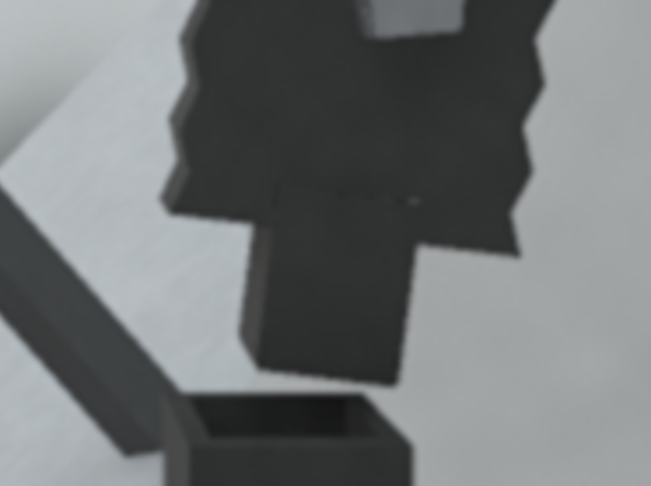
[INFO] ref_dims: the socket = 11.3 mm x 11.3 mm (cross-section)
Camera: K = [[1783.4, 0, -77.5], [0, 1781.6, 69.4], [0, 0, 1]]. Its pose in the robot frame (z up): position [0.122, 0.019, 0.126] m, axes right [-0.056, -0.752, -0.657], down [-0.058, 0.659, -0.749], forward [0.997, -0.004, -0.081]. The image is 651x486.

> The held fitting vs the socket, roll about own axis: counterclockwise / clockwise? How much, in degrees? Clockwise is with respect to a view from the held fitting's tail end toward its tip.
clockwise, 2°
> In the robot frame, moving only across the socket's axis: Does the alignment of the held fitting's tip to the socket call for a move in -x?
yes
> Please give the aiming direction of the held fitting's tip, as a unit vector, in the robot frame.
[0.01, 0.74, -0.67]
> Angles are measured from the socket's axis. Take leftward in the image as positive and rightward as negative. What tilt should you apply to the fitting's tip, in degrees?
-7°
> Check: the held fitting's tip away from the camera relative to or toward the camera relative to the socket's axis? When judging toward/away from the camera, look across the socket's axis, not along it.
away
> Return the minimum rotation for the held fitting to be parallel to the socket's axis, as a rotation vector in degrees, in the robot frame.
[-7, 0, 0]
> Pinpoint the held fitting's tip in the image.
(314, 365)
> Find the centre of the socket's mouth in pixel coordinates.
(281, 417)
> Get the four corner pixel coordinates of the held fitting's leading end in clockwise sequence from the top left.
(240, 343), (367, 359), (394, 389), (257, 371)
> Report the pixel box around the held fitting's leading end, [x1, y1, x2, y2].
[240, 343, 394, 389]
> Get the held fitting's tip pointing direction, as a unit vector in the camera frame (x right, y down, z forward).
[-0.12, 0.99, 0.06]
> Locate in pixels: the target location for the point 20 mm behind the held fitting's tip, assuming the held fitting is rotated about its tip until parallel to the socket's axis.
(316, 87)
